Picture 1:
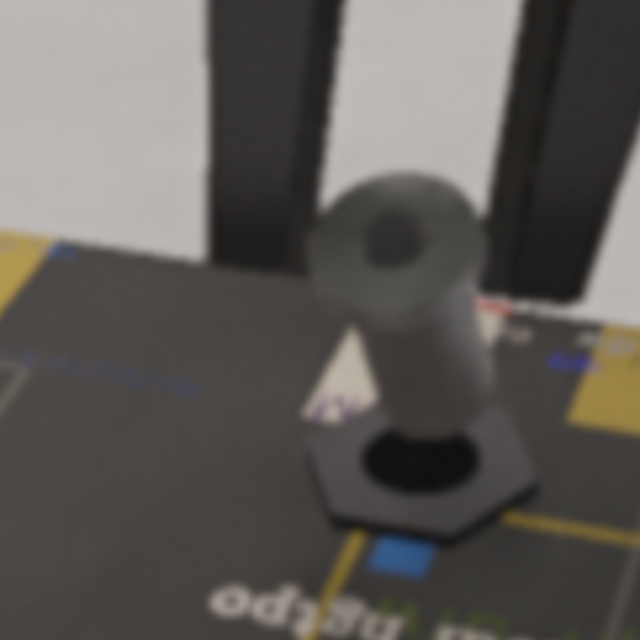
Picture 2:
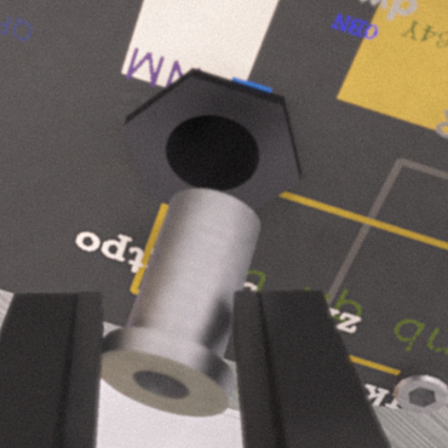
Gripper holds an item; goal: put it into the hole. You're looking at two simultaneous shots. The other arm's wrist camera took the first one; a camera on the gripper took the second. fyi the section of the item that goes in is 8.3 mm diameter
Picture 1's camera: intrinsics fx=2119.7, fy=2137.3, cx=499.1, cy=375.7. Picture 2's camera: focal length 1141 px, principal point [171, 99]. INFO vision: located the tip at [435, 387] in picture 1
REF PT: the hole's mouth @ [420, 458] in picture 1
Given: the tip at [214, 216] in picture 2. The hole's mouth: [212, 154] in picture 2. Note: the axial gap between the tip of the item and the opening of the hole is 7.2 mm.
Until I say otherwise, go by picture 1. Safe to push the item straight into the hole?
No. Swing the item's tail end 9° to the right and 19° further from the camera, pivoting on its tip. Move the item 1.0 mm to the left and 1.4 mm further from the camera. Then push it straight in.
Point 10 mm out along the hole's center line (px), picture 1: [419, 341]
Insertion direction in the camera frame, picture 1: [-0.01, 0.82, 0.58]
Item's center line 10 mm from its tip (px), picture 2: [182, 316]
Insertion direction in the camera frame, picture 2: [0.14, -0.55, 0.82]
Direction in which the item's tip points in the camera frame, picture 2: [0.29, -0.77, 0.57]
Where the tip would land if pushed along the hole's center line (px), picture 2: [223, 167]
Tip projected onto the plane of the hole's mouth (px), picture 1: [435, 470]
